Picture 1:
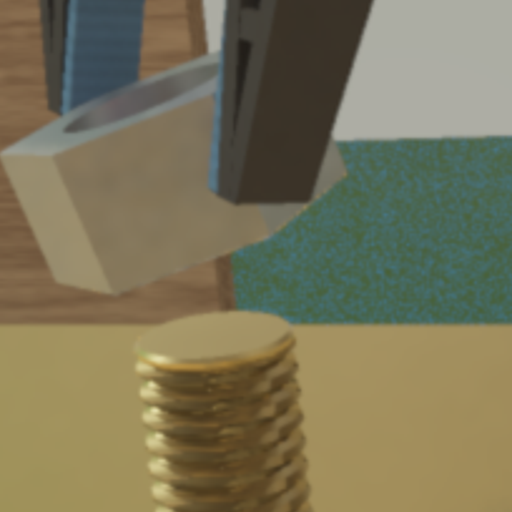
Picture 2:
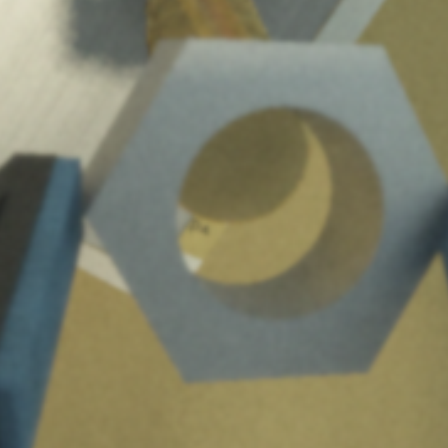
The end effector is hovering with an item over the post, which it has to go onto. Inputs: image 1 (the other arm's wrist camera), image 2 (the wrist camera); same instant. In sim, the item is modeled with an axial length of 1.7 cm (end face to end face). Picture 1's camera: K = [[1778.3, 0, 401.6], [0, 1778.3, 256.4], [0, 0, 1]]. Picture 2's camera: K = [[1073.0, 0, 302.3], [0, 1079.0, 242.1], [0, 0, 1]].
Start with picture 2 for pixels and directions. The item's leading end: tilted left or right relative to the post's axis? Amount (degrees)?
Left, 11 deg
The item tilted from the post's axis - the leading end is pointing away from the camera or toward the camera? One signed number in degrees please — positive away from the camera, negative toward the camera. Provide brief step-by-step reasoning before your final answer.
Leading end at [242, 192]
10 mm back along its center line: [265, 204]
If it were straight, that would be at [251, 228]
The difference has a component of 18.2 px toward the camera
At about 9.09 px/mm, that's 18.2 / 9.09 = 2.0 mm
Its back end leans asin(2.0 / 10) = 12° that way, so its leading end points away from the camera
So: 12
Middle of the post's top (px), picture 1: [213, 334]
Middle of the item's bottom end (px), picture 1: [202, 229]
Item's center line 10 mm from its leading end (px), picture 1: [169, 152]
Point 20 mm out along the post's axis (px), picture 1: [195, 171]
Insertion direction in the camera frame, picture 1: [0.08, 0.96, 0.26]
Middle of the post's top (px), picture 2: [233, 152]
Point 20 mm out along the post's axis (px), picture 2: [249, 217]
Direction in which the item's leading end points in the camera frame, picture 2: [-0.28, -0.17, 0.94]
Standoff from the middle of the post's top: 13.0 mm
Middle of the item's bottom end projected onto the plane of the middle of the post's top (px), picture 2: [232, 152]
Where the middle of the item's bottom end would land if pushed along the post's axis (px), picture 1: [213, 334]
